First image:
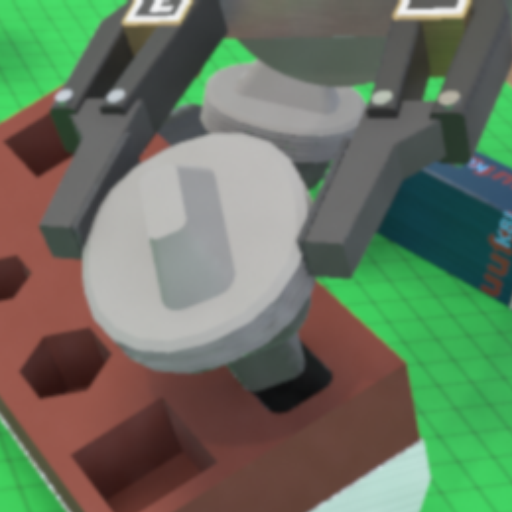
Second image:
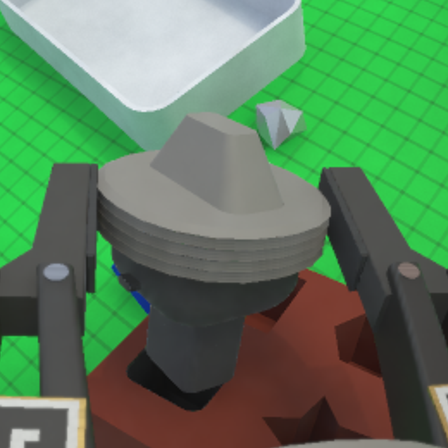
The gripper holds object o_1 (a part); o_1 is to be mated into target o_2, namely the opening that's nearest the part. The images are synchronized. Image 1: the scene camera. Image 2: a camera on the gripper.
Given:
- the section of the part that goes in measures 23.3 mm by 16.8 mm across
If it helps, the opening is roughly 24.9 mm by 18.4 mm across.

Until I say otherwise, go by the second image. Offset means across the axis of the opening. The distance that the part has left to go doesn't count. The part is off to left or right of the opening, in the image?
Right
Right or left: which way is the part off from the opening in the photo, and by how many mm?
Right, 3.0 mm
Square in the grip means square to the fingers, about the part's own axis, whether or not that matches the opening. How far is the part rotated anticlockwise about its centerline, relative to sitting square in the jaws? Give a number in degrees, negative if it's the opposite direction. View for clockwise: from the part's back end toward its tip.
27.3
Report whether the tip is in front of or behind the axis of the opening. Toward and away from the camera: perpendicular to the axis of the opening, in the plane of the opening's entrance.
In front
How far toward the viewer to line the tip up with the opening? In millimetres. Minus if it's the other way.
-1.8
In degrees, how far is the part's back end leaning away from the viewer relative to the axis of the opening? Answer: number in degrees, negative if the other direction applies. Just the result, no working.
14.2
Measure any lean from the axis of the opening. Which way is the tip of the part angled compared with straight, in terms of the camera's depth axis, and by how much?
Toward the camera, 14.2°
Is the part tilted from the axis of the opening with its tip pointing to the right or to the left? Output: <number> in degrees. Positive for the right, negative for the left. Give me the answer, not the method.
-3.0
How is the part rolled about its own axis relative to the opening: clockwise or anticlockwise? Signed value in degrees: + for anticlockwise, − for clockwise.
-25.5
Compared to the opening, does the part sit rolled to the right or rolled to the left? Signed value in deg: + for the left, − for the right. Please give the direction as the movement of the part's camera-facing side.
25.5
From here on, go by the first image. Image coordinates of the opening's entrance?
(280, 370)
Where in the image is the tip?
(268, 347)
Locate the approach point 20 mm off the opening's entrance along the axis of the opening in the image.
(265, 318)
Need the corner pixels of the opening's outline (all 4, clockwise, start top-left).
(225, 362), (283, 325), (337, 379), (277, 417)
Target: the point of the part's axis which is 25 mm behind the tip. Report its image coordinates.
(233, 298)
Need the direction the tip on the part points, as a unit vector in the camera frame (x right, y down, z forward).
[0.47, 0.39, 0.79]
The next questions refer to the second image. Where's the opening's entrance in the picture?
(177, 373)
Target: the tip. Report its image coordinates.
(188, 365)
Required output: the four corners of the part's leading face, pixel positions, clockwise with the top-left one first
(143, 350), (190, 337), (235, 379), (186, 395)
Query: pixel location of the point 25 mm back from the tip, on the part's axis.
(200, 285)
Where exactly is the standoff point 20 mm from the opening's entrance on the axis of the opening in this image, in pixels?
(180, 324)
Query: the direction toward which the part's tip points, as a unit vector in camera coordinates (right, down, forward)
[-0.06, 0.92, 0.38]
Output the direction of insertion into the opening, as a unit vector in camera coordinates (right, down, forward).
[0.03, 0.81, 0.59]
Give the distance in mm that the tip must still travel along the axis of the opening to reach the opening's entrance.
6.0 mm
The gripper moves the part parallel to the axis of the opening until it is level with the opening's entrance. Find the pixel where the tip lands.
(187, 378)
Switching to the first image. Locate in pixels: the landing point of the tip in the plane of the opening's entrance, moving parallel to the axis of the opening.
(273, 363)
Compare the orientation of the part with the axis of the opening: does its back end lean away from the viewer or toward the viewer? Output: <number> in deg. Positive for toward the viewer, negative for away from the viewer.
9.2
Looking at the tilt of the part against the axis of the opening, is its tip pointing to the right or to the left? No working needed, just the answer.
Right
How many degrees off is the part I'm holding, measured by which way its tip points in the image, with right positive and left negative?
11.2°
